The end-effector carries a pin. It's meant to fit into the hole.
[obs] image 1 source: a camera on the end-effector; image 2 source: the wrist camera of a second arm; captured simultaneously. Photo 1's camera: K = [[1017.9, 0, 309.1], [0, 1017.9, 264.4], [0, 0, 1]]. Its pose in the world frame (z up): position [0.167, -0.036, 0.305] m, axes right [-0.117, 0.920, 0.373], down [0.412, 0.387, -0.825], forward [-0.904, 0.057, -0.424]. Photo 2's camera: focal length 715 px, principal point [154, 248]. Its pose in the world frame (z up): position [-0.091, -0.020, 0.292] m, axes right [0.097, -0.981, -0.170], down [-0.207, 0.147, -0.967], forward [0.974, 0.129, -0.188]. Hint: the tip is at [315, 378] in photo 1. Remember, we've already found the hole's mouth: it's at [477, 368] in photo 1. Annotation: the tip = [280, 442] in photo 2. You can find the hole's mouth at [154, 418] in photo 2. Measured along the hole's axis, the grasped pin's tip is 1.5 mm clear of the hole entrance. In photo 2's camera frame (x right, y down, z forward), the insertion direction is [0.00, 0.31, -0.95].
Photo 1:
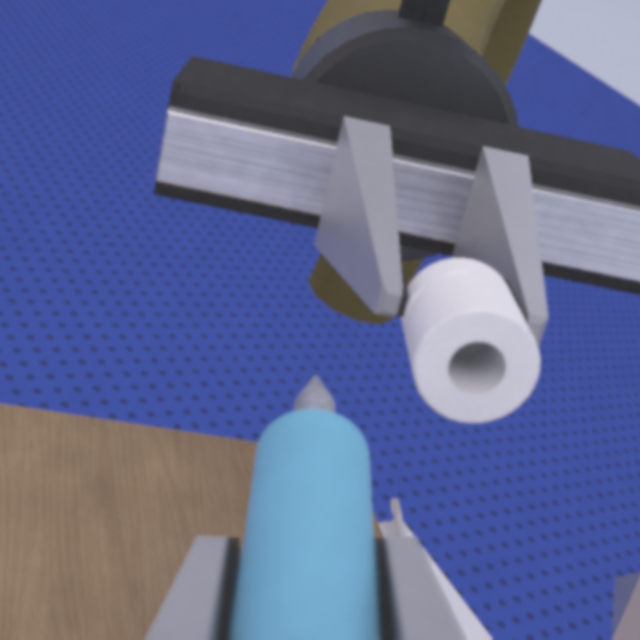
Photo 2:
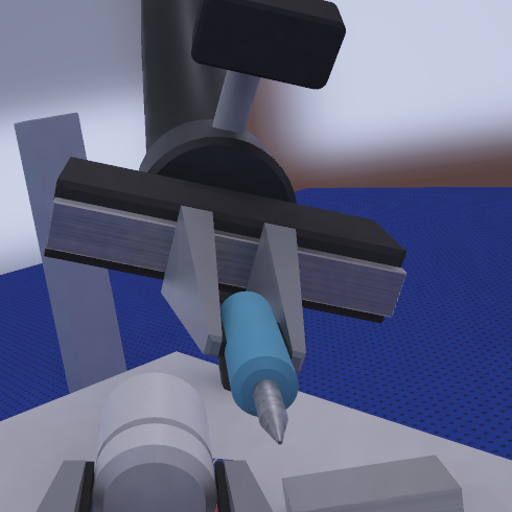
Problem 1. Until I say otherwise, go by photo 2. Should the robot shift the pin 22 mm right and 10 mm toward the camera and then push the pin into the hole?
No. That move goes the wrong way. Shift the pin 22 mm left and 10 mm toward the camera. Then push it straight in.
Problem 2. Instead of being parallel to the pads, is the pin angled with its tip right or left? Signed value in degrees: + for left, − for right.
1
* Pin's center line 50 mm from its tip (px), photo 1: [306, 599]
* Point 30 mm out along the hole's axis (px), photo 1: [514, 472]
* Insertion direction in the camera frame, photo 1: [0.00, -0.34, 0.94]
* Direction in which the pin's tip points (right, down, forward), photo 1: [0.03, -0.36, 0.93]
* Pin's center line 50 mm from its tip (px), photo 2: [251, 337]
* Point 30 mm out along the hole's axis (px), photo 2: [154, 346]
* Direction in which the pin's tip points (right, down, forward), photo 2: [-0.02, 0.28, -0.96]
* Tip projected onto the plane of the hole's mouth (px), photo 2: [281, 447]
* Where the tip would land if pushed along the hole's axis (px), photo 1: [315, 374]
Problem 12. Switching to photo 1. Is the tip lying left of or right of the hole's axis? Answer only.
Left
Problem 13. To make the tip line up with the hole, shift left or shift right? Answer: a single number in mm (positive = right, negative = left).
24
